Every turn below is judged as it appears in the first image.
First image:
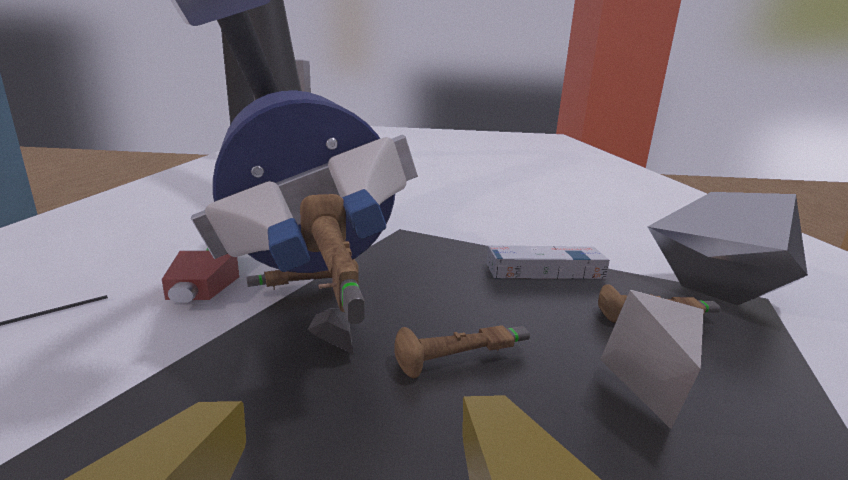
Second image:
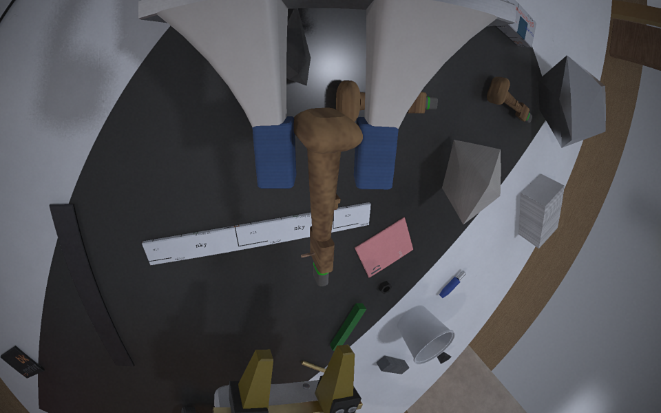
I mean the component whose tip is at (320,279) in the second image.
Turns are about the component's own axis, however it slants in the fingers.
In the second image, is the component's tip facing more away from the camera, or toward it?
away
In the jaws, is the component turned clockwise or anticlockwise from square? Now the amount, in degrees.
clockwise, 20°
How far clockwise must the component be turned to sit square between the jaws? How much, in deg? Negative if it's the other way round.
-20
